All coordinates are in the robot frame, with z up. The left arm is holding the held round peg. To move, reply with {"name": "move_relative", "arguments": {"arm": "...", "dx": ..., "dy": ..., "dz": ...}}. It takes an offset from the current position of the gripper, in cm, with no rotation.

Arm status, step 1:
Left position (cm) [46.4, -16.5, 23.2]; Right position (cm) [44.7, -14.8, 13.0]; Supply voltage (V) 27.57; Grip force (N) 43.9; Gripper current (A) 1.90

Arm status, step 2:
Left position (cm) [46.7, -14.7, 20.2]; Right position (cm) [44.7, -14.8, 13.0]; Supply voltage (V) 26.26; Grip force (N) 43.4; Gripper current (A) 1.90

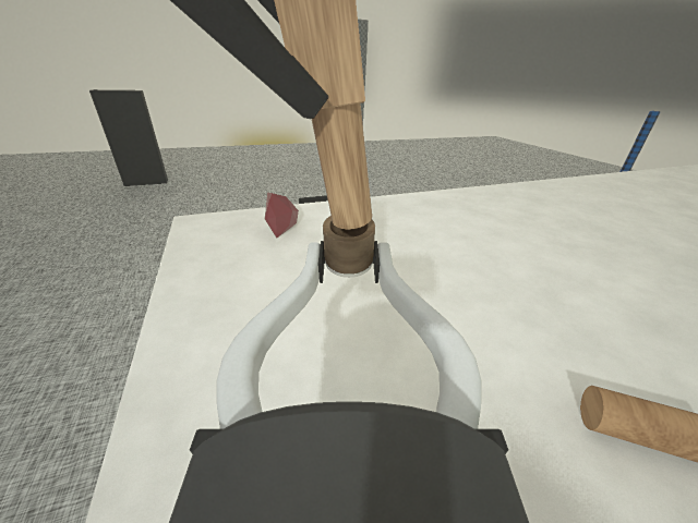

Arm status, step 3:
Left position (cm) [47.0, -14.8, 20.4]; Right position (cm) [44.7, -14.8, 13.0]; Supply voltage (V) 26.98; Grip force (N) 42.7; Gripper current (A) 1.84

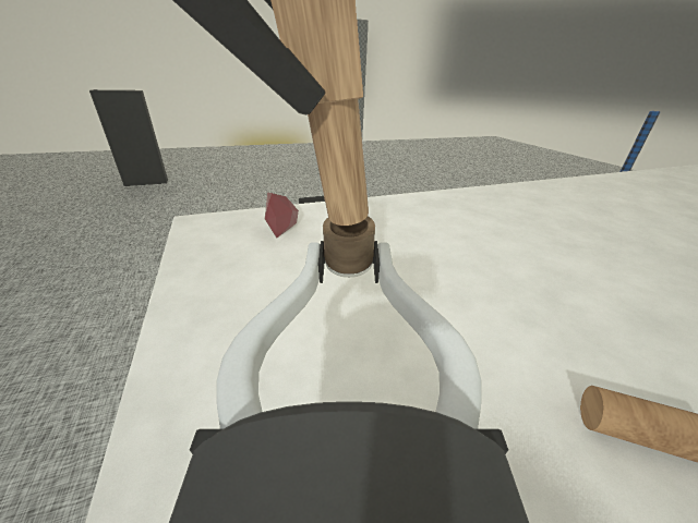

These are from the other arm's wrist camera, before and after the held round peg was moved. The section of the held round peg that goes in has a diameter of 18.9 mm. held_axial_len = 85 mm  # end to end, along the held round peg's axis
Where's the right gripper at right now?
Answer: [44.7, -14.8, 13.0]

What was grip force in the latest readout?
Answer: 42.7 N

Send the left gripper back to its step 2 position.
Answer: {"name": "move_relative", "arguments": {"arm": "left", "dx": -0.3, "dy": 0.1, "dz": -0.2}}
